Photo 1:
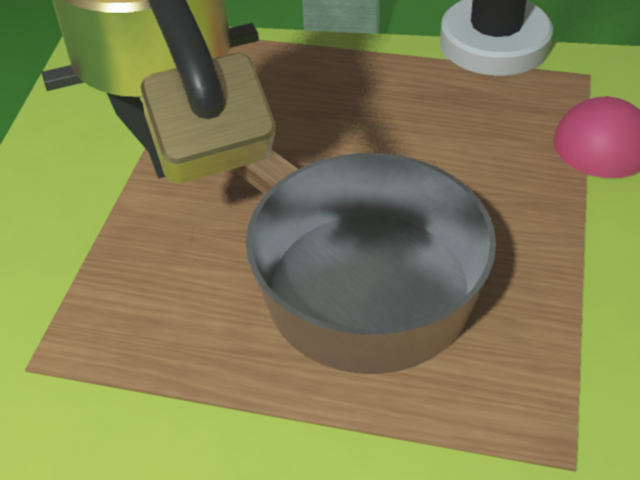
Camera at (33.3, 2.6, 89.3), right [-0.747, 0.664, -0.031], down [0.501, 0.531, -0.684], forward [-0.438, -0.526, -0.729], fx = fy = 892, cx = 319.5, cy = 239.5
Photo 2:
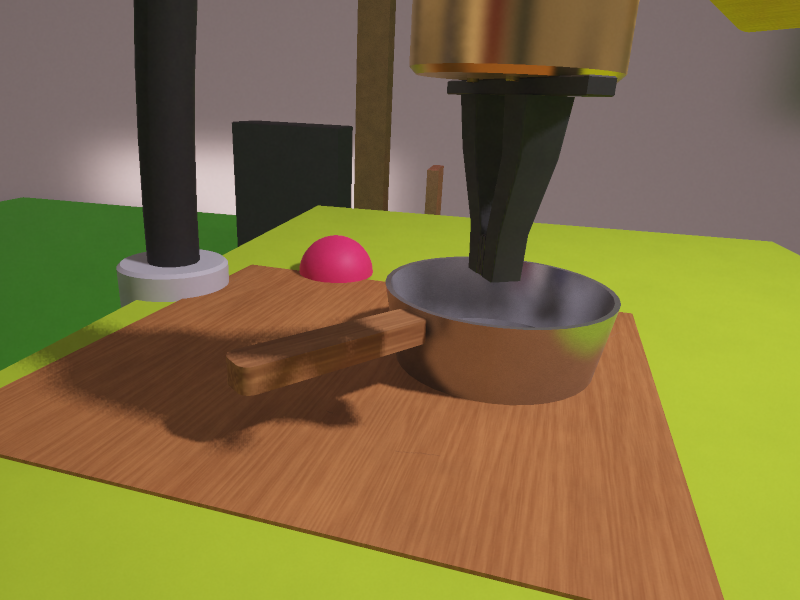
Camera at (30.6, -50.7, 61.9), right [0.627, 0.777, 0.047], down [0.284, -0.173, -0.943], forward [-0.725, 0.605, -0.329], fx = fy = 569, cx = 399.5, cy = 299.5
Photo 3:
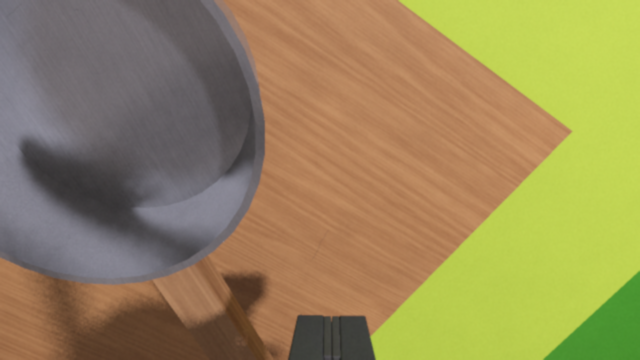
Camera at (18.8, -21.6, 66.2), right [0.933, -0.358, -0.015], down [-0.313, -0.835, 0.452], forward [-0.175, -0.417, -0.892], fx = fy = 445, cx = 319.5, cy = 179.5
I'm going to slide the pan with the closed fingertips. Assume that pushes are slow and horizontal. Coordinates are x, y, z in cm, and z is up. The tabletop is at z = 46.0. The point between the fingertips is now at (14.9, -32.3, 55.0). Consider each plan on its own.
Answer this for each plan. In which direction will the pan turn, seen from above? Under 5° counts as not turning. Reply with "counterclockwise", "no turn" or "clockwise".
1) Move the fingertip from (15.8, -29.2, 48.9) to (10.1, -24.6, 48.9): counterclockwise
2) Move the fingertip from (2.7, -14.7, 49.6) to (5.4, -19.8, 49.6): no turn
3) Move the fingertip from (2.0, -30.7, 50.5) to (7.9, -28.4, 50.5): counterclockwise
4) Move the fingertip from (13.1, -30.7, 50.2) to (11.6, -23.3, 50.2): counterclockwise
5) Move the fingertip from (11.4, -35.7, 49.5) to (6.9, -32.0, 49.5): clockwise
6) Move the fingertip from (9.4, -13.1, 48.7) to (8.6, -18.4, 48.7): no turn
